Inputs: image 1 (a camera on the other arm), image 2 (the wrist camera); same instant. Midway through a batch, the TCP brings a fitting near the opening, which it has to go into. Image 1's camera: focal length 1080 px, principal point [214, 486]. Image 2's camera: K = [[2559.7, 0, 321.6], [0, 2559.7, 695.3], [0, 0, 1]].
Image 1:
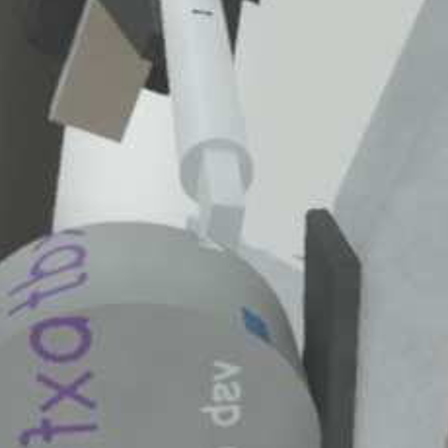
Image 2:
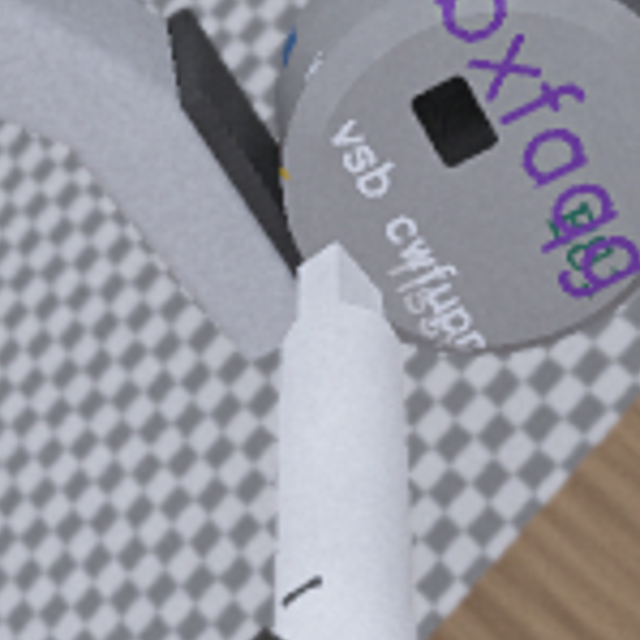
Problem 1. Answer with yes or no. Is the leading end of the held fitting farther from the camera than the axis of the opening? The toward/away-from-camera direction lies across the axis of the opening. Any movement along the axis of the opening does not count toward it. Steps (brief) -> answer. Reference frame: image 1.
Image 1: leading end at [224, 229], opening at [124, 307]
Image 2: leading end at [340, 281], opening at [454, 122]
Let g be the gap along the axis, d the offset away from image 1's camera, and s the offset to the right in image 1
s ≈ 11.5 mm
In image 1 it looks 7.6 mm out along the axis: 0.53 g - 0.84 d + 0.08 s = 7.6
In image 2 it looks 9.7 mm out along the axis: 0.44 g + 0.89 d + 0.13 s = 9.7
Solving: g = 15.3 mm, d = 1.7 mm
Answer: yes
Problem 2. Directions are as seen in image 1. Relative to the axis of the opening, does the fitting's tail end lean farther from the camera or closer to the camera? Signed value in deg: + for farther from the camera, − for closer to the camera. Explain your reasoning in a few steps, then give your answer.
Leading end at [224, 229]
50 mm back along its center line: [196, 39]
If it were straight, that would be at [184, 60]
The difference has a component of 19.5 px closer to the camera
At about 7.07 px/mm, that's 19.5 / 7.07 = 2.8 mm
Its tail end leans asin(2.8 / 50) = 3° that way, so its leading end points farther from the camera
Answer: -3
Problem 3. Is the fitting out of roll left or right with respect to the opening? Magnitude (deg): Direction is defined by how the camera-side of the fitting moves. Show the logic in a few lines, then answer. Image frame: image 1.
Across its leading end, its midline runs from [207, 227] to [242, 231]
Matched to the opening, that would run from [207, 229] to [242, 228]
So it's rolled about 9° right
Answer: right, 9 degrees
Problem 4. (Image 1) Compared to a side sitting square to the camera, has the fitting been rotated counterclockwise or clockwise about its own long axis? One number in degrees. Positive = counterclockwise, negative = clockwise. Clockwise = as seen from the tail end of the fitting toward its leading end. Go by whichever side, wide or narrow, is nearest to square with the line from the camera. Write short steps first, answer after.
Across its leading end, its midline runs from [207, 227] to [242, 231]
Square to the camera, that would run from [207, 232] to [242, 226]
So it's rolled about 17° counterclockwise
Answer: +17
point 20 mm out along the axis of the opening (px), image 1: [116, 211]
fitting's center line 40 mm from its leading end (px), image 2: [344, 566]
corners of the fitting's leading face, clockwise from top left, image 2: [296, 266], [336, 238], [384, 295], [344, 322]
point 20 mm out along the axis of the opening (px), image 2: [480, 241]
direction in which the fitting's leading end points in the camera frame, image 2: [0.00, -0.59, 0.81]
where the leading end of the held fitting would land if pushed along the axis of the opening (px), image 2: [329, 190]
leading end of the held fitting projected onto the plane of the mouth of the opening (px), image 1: [242, 303]
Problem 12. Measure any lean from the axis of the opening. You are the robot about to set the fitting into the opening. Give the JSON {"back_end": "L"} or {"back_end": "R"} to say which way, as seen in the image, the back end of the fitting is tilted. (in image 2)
{"back_end": "L"}
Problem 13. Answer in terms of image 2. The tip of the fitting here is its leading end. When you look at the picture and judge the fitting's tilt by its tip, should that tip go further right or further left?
The tip should go further left.
